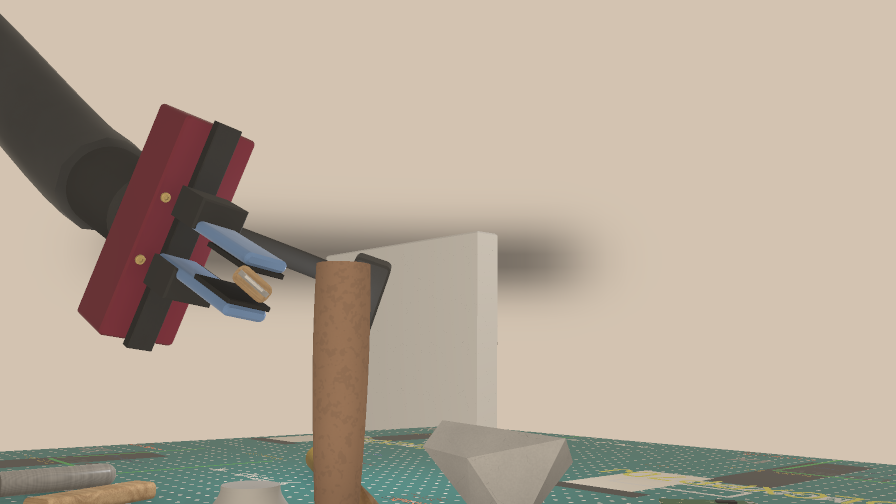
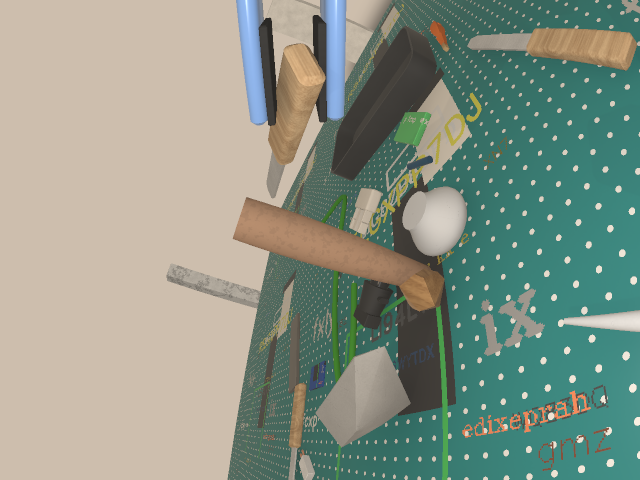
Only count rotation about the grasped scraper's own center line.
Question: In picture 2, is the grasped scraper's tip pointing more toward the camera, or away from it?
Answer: away

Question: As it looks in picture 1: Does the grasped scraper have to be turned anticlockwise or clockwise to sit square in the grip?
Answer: anticlockwise
